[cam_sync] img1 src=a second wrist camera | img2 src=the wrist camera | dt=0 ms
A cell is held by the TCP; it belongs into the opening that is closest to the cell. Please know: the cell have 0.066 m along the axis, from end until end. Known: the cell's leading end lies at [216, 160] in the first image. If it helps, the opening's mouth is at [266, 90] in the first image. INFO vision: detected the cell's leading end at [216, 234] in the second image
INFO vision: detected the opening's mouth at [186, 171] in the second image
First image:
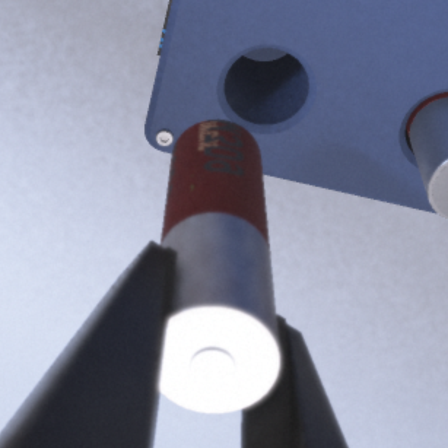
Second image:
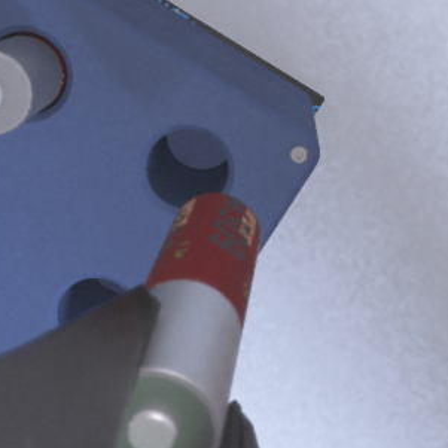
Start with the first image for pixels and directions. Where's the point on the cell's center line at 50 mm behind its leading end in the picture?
[213, 300]
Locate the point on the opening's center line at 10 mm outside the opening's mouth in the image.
[266, 109]
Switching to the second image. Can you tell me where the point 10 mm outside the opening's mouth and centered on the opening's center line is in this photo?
[181, 182]
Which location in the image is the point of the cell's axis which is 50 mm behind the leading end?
[173, 368]
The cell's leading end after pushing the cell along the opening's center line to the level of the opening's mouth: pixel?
[227, 187]
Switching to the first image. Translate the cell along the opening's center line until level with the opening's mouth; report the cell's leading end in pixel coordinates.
[221, 87]
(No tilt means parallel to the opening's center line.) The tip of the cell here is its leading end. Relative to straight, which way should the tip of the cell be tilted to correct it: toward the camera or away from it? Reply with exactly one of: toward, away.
toward
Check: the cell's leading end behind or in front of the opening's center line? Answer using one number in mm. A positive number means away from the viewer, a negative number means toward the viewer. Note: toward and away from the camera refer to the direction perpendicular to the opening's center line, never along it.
-1
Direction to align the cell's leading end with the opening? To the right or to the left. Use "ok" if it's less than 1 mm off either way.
Right
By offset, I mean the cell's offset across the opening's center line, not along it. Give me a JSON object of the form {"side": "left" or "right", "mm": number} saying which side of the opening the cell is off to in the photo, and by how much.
{"side": "left", "mm": 11}
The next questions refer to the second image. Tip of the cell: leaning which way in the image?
Right
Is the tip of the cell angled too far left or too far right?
Too far right
